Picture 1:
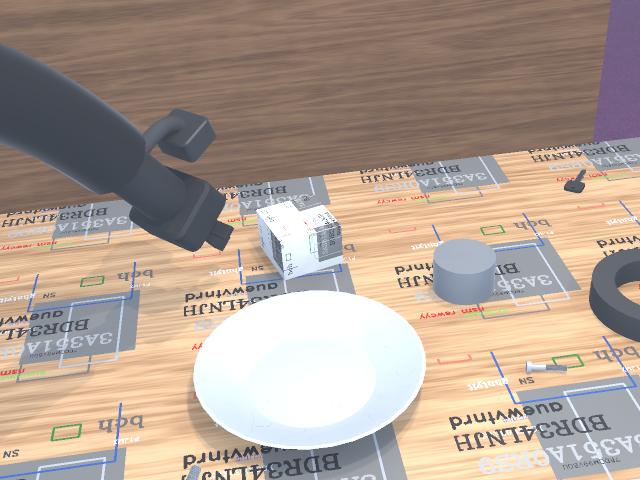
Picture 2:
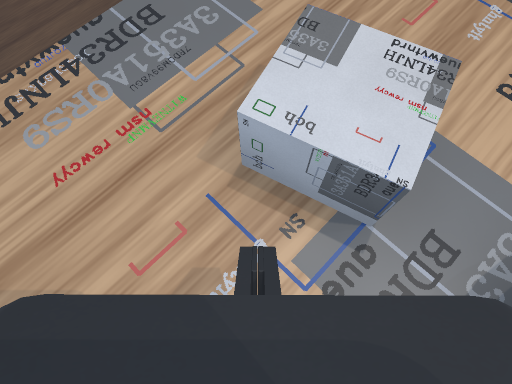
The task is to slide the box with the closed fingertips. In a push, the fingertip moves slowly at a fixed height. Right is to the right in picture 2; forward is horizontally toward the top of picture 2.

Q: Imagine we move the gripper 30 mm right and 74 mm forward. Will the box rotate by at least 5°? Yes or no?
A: Yes

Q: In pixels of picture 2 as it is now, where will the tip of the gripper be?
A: [329, 86]

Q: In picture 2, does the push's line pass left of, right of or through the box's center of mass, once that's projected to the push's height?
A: Left of it
